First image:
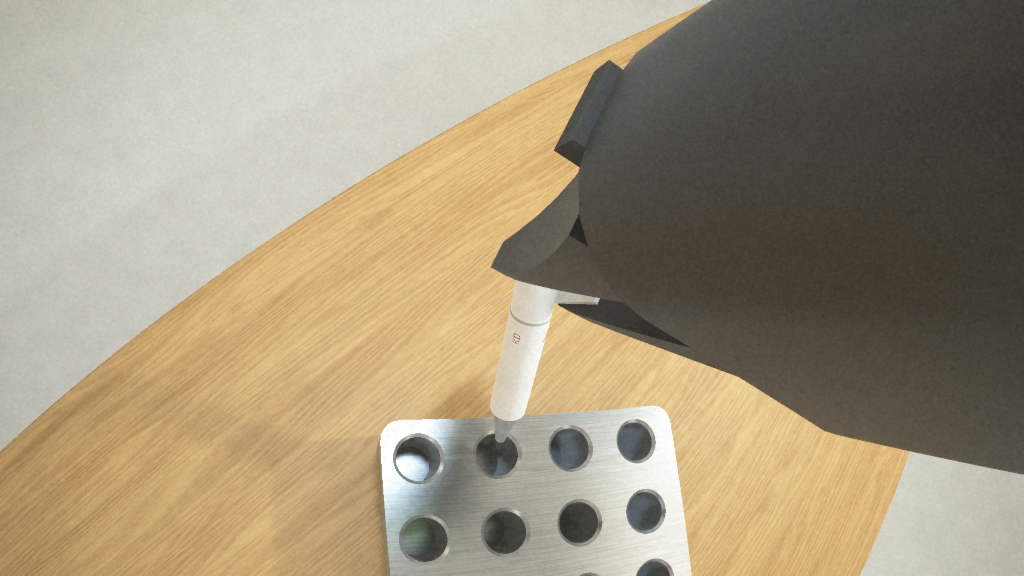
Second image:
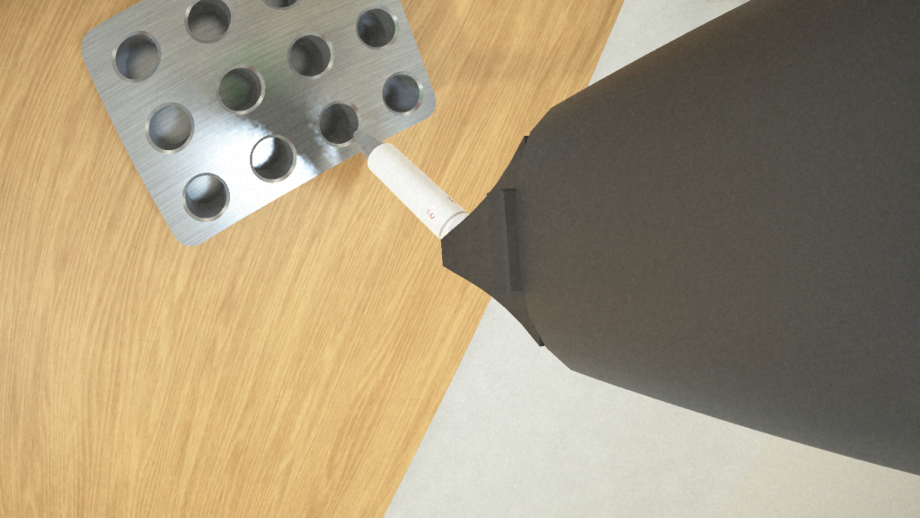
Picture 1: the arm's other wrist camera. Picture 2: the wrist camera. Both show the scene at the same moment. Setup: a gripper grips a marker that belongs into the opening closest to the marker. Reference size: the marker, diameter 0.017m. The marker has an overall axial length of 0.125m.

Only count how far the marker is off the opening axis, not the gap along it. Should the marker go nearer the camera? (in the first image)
No

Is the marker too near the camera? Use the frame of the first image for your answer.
Yes
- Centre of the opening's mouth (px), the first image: (497, 454)
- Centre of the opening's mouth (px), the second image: (340, 123)

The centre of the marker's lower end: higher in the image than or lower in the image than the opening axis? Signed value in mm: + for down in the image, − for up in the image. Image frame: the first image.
-3
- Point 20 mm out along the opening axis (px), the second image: (351, 125)
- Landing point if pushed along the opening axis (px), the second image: (345, 126)
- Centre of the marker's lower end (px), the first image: (497, 448)
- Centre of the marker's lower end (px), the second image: (349, 126)

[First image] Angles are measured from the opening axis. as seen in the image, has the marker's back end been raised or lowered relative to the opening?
it's been raised.
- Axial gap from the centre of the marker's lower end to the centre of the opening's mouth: 8 mm
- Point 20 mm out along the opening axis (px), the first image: (508, 449)
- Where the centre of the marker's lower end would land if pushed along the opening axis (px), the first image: (493, 449)

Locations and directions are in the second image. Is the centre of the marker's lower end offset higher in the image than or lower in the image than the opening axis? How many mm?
Lower, 1 mm
